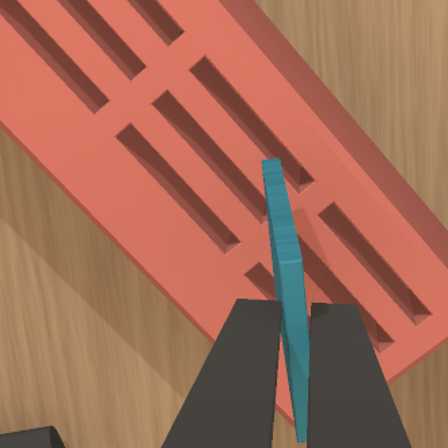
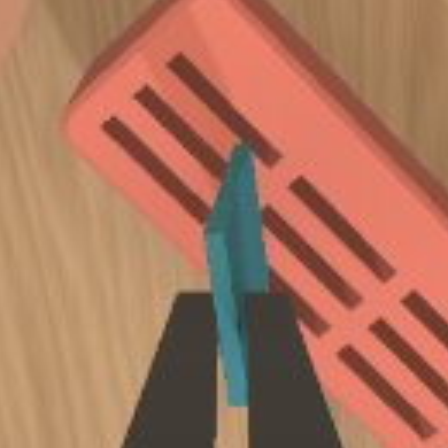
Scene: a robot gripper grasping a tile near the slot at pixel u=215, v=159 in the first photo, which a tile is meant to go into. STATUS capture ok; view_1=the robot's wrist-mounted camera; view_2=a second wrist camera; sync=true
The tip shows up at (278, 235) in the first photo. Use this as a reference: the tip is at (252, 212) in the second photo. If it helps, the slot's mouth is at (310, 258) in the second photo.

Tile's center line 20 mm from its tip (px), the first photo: (286, 282)
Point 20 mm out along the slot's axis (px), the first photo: (203, 194)
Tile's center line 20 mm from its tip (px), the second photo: (242, 255)
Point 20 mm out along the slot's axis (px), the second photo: (318, 308)
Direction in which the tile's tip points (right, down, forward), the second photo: [0.10, -0.26, 0.96]
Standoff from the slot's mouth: 4 mm
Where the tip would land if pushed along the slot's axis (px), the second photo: (252, 203)
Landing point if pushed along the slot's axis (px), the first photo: (279, 226)
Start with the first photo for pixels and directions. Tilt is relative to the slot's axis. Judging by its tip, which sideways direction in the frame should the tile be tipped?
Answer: Right
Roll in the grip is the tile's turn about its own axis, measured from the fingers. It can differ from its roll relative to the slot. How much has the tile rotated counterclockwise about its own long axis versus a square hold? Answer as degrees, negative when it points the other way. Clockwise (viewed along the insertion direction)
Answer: 8
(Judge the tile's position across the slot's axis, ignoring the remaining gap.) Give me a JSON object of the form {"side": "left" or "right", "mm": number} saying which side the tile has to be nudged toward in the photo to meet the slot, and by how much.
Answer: {"side": "left", "mm": 13}
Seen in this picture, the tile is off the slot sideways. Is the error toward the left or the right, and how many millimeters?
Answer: Toward the right, 13 mm
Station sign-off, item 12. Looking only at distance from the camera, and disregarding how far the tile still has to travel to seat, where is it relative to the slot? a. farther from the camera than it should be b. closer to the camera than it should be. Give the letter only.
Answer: a
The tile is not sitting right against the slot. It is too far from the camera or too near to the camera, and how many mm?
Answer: Too far from the camera, by 9 mm.
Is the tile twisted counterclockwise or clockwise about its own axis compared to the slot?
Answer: Clockwise
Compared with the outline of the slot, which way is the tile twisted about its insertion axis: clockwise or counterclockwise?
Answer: It's twisted clockwise.
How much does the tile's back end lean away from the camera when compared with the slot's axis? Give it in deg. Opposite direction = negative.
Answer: 0
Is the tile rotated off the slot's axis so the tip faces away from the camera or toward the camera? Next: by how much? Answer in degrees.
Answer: 0°
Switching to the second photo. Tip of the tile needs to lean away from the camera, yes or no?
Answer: No
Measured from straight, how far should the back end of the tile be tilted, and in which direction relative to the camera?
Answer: 2°, away from the camera
